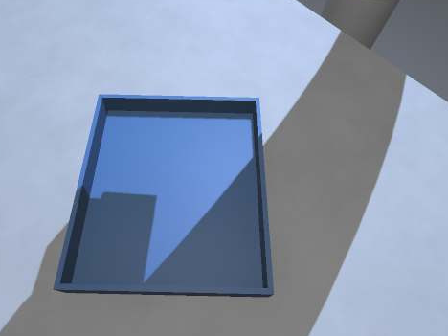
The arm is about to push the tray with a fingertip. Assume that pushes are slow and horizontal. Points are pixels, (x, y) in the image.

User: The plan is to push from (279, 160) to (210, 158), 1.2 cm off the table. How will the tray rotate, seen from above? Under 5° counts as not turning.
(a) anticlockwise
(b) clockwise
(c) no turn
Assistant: a
